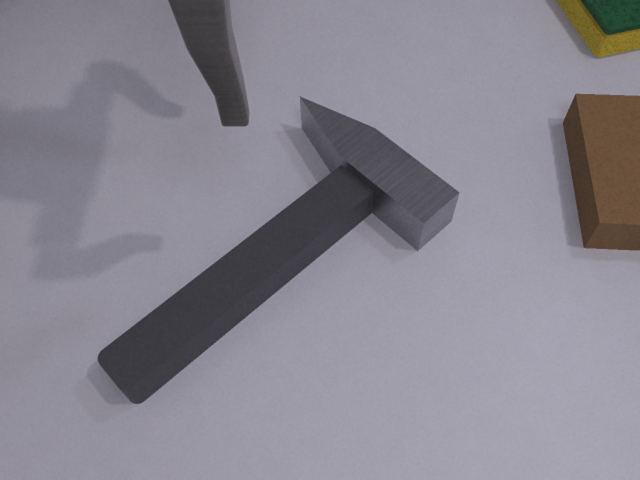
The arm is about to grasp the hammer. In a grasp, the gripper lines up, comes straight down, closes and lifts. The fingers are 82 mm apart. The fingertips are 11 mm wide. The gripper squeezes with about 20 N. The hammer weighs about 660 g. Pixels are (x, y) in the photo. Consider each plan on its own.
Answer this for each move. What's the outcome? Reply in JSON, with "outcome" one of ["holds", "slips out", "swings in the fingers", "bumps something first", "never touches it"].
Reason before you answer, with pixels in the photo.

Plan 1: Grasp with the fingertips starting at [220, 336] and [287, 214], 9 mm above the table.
Way in: a finger hits the hammer at [205, 325].
Answer: {"outcome": "bumps something first"}

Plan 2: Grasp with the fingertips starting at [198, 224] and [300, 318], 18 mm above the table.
Way in: clear.
The fingers overlap it by 4 mm from their tips.
Width at the pads: 26 mm
Once gripped, the pads press on it head-on.
Weight: about 660 g
Center of mass: [368, 183], 89 mm horizontally from the middle of where it's gripped
That's more twist than the pads can resist.
Answer: {"outcome": "swings in the fingers"}
